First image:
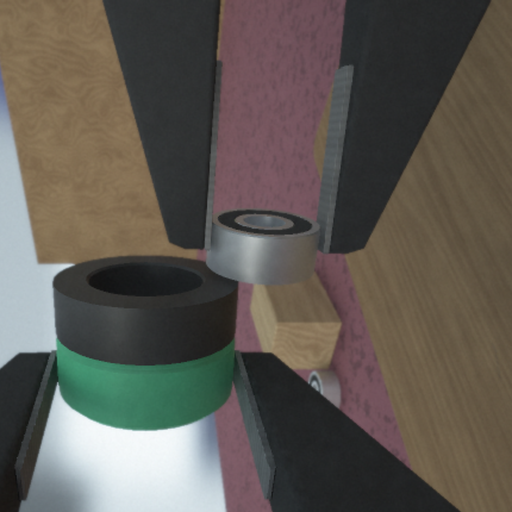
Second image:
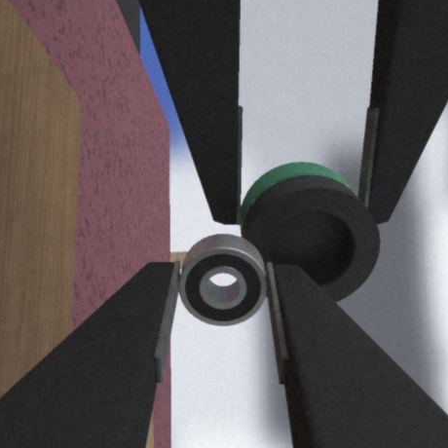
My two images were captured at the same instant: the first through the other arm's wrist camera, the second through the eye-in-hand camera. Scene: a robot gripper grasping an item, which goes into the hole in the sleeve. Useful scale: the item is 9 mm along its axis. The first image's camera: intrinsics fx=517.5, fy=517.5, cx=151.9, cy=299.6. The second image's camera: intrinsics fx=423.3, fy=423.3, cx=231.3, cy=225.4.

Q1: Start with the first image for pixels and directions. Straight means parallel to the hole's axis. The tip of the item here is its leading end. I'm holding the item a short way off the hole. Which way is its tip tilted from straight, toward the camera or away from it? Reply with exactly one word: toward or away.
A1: away
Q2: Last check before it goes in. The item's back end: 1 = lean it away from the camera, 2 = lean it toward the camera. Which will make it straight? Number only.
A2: 1
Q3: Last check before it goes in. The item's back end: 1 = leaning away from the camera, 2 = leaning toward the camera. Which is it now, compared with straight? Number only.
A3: 2
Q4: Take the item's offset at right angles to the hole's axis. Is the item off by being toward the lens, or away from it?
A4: Away from the lens, 7.8 mm.
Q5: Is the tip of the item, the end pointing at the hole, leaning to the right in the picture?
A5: No
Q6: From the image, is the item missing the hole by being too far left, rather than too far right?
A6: No
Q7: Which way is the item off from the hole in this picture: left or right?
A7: right
